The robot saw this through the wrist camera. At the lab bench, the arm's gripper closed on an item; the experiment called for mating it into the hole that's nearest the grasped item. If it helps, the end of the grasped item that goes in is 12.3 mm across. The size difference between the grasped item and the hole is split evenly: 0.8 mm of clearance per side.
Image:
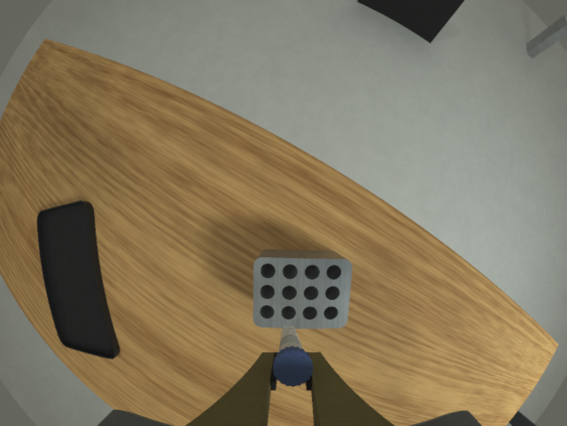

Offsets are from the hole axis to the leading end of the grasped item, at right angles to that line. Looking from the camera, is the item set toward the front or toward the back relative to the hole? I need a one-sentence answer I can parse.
It is set toward the back.

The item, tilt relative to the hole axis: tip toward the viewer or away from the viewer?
Away

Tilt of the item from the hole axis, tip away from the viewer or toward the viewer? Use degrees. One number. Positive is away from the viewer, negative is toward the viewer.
+19
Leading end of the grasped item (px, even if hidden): [288, 332]
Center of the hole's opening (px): [288, 312]
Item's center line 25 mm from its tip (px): [289, 337]
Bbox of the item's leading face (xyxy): [281, 326, 295, 339]
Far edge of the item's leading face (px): [288, 339]
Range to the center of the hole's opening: 23.7 cm
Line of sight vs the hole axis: 22 deg
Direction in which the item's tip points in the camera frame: [0.01, 0.35, 0.94]

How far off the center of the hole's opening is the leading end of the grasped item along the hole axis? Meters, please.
Unclear from this far: probably 0.018 to 0.043 m. A closer look would help.
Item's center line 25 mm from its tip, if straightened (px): [288, 347]
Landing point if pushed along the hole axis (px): [288, 316]
